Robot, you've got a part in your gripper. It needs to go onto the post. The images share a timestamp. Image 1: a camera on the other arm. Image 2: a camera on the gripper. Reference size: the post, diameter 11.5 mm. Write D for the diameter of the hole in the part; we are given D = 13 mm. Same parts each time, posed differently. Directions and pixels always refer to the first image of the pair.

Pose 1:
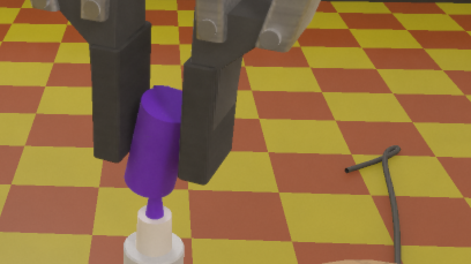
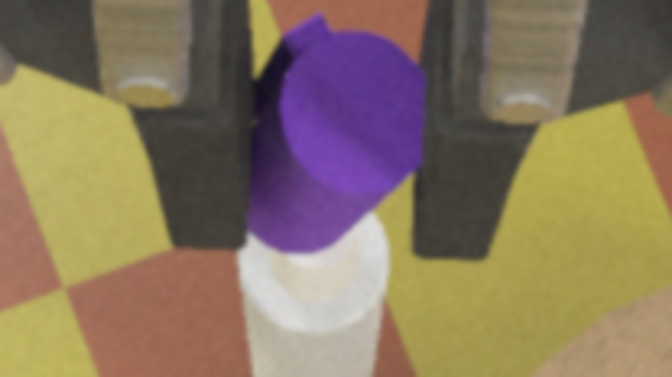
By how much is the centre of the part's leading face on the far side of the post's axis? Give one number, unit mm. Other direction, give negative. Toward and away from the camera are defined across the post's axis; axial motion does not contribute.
1
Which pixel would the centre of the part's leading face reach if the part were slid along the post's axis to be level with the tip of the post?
[149, 189]

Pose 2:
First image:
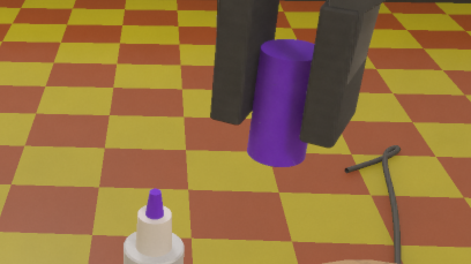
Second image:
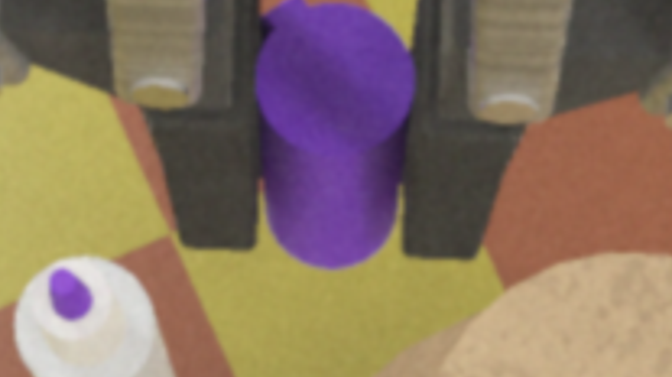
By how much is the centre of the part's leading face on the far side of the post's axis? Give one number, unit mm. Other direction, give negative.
-8
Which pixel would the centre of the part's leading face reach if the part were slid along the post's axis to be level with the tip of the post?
[266, 217]

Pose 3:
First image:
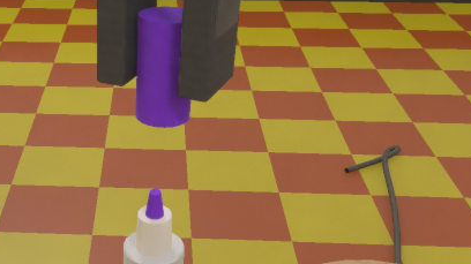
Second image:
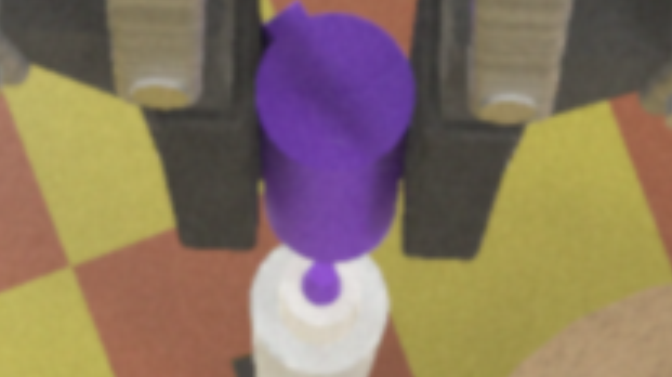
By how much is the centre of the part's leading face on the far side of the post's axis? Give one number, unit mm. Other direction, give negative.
3
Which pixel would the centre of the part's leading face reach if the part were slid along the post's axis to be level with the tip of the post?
[160, 186]
